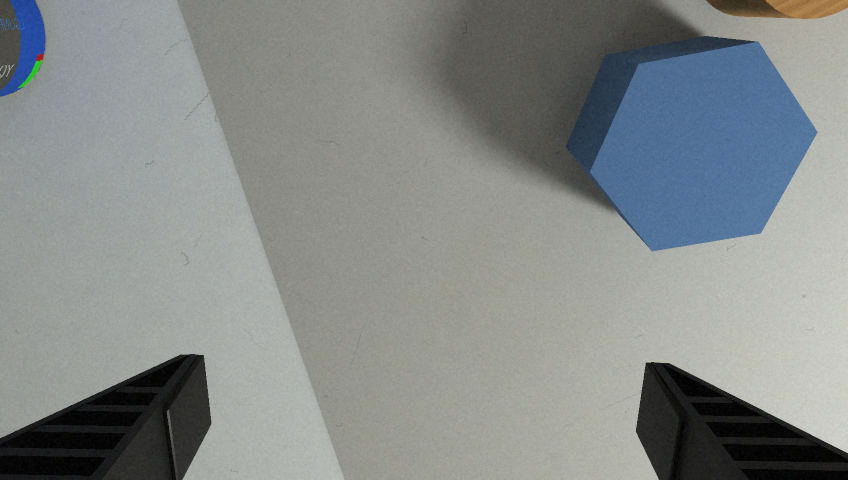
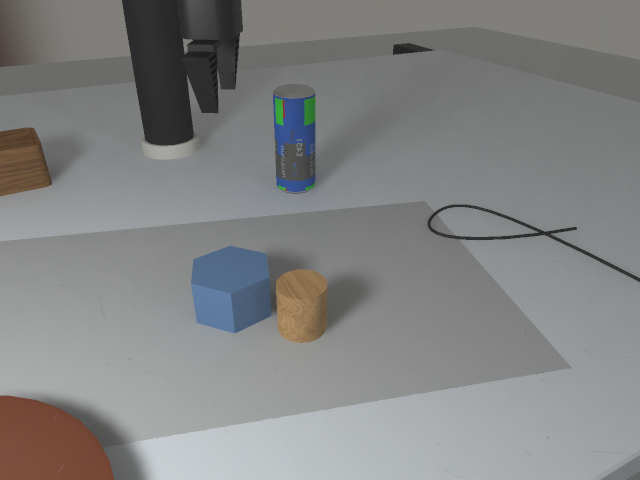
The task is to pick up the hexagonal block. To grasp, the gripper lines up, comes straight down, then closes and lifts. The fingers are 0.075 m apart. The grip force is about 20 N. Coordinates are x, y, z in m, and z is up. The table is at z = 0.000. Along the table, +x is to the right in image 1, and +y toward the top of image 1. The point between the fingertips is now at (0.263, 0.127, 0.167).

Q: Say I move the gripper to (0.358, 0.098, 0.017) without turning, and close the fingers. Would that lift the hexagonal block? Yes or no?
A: No

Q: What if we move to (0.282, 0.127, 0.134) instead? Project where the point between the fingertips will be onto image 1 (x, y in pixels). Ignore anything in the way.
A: (513, 312)

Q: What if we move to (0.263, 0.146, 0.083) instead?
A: (426, 172)
